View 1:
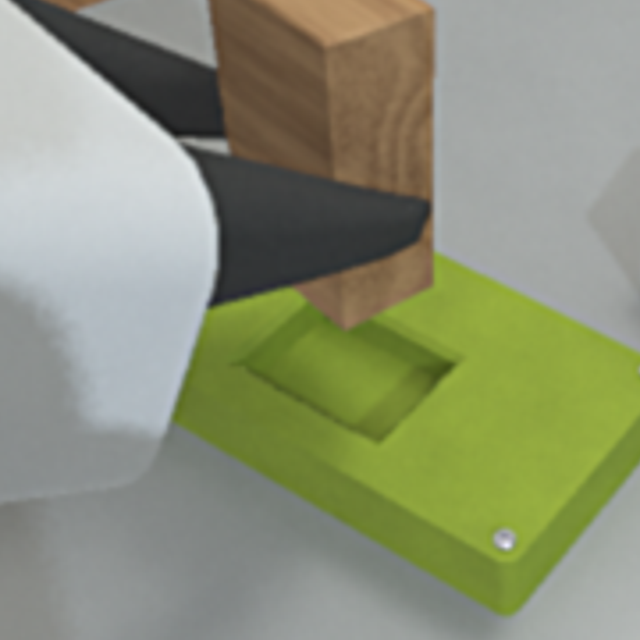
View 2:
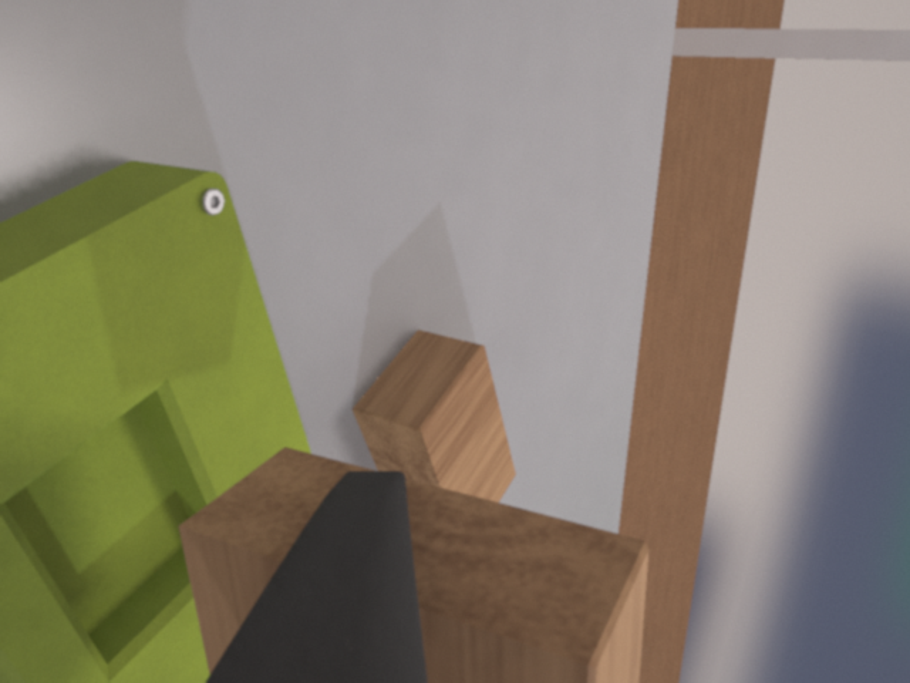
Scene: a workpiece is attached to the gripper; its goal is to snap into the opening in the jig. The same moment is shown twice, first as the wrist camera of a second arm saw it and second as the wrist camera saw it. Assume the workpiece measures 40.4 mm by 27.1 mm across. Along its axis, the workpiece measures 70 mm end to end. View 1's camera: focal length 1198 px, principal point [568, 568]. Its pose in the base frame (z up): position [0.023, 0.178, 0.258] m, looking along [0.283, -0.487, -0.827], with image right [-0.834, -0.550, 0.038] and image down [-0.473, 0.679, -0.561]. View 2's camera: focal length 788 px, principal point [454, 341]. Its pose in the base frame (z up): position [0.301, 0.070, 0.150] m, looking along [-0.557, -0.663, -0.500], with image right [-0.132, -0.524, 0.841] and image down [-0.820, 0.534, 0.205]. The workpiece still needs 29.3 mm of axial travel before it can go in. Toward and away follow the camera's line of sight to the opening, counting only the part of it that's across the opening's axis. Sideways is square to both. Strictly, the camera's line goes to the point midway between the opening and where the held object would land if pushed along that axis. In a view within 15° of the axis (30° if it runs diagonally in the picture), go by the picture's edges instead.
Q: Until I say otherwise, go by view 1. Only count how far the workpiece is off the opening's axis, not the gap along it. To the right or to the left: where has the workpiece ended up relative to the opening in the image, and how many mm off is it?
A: To the right, 1.5 mm

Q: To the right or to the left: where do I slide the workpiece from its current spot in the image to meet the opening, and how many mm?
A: To the left, 1.5 mm

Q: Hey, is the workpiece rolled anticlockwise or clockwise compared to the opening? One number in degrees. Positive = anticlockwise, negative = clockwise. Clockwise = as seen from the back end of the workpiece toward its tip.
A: -12

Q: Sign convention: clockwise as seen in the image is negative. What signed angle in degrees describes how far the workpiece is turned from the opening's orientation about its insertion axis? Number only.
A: -12

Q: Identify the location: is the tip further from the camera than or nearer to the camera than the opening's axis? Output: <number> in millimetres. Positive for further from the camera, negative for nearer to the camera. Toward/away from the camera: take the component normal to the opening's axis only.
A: 1.6

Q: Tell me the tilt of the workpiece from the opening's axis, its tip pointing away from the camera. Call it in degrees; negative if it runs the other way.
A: -4

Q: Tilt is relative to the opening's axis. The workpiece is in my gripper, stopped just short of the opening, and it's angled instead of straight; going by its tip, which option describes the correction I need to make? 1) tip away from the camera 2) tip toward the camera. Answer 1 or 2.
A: 1

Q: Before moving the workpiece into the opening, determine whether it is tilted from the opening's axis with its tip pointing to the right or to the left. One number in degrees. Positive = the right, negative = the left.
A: -4

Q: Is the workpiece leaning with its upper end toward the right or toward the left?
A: Its upper end is leaning toward the right.
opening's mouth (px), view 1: [345, 358]
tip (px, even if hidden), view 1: [337, 268]
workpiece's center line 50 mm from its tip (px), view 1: [324, 77]
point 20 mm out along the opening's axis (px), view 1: [336, 302]
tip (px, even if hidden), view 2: [248, 574]
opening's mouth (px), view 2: [137, 532]
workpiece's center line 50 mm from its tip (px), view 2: [493, 662]
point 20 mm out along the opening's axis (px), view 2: [205, 566]
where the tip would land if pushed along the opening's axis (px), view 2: [146, 524]
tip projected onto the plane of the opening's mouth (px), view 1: [351, 353]

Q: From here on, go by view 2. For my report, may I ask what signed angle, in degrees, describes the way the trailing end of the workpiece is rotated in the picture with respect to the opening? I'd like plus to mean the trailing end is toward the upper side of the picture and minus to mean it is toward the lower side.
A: +5°

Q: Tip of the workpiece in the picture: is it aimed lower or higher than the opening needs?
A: lower

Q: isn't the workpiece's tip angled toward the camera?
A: yes

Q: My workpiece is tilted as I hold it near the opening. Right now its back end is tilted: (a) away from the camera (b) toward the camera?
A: a
